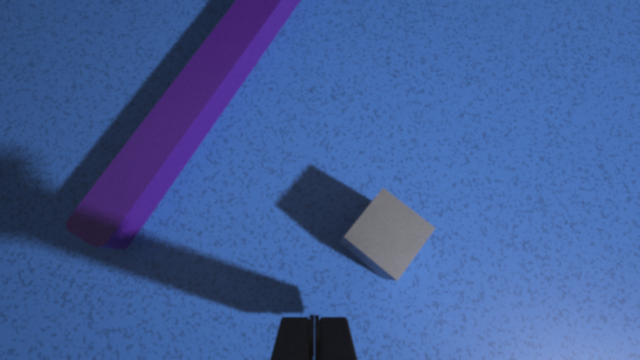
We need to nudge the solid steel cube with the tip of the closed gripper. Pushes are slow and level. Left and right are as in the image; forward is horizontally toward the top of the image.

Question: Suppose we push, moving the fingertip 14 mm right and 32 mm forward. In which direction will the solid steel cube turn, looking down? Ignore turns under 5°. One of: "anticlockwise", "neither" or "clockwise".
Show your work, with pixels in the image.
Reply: The push goes from (314, 327) to (351, 238).
In the image, it goes mostly up.
The center of mass is at (383, 235).
The push's line passes left of the center of mass.
Pushing up, left of the center of mass, turns it clockwise.
Answer: clockwise
